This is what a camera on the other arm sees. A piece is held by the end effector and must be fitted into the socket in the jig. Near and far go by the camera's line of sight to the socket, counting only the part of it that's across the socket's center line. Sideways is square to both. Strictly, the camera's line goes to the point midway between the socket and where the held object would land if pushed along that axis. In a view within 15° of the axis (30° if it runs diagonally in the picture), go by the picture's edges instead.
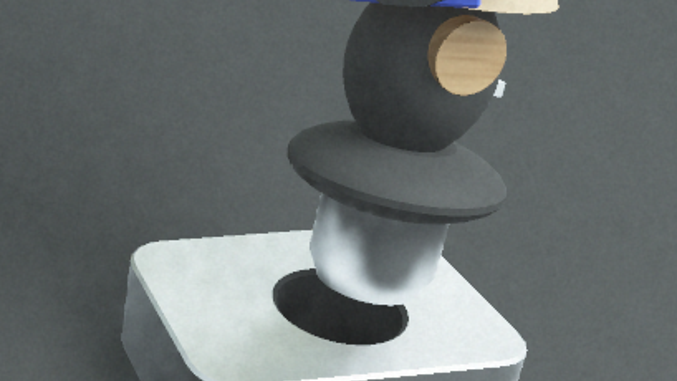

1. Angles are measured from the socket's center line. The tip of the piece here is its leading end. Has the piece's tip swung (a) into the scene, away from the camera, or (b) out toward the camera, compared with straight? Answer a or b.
b
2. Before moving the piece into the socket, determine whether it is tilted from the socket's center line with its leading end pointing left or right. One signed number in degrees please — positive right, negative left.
-2
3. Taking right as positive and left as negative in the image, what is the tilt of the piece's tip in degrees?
-2°
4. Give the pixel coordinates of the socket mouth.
(339, 304)
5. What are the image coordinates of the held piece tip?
(365, 282)
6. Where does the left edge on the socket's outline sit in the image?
(277, 289)
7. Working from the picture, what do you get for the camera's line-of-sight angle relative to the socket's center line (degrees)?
57°
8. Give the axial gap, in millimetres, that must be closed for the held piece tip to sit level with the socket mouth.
6 mm
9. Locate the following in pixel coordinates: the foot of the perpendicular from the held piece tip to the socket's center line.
(345, 277)
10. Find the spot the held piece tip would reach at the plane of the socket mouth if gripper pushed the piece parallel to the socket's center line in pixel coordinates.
(359, 309)
